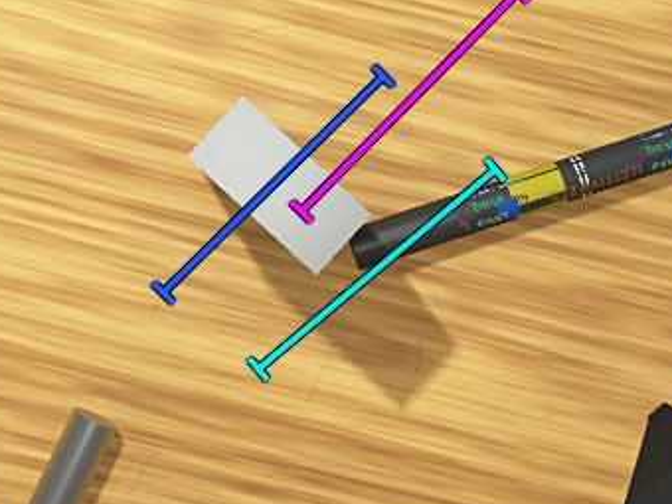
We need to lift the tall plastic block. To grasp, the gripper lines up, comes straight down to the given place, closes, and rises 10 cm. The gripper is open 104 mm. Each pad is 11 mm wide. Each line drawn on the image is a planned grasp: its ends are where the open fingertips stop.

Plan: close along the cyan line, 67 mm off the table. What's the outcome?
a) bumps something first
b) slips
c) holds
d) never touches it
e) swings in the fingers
d
